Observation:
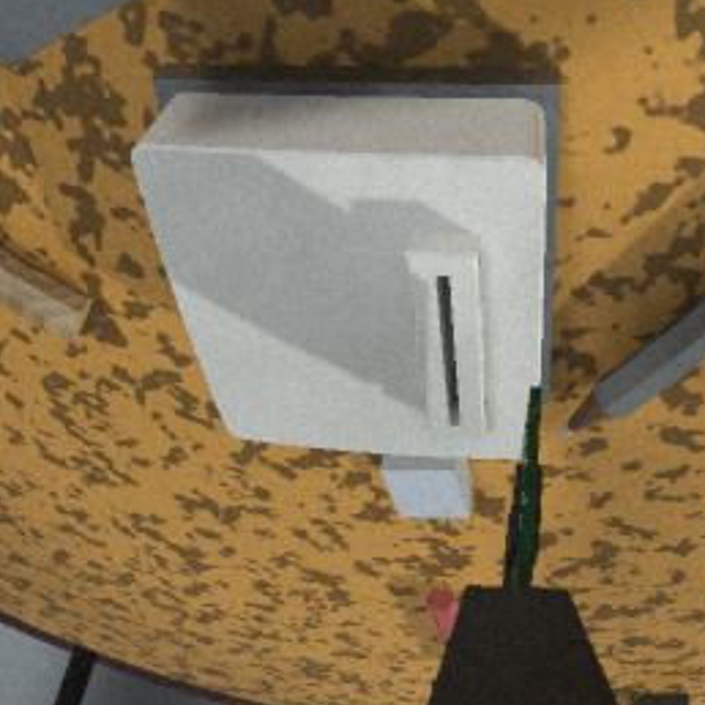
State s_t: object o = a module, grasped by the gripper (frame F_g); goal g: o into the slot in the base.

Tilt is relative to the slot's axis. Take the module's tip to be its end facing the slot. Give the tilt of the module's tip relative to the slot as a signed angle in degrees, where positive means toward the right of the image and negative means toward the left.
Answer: +3°
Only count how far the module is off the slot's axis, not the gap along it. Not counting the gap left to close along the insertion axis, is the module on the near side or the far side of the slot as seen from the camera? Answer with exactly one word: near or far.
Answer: far
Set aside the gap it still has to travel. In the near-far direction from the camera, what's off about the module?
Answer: It's too far from the camera.
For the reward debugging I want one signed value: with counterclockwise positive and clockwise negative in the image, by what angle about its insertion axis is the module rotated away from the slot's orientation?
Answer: -4°
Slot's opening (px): (449, 359)
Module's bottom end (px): (525, 453)
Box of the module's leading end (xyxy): [512, 384, 542, 507]
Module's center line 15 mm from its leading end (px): (520, 535)
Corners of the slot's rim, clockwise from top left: (435, 276), (449, 276), (460, 426), (449, 425)
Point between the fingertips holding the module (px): (503, 654)
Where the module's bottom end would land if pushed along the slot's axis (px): (526, 410)
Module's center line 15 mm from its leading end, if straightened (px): (525, 536)
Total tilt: 3°
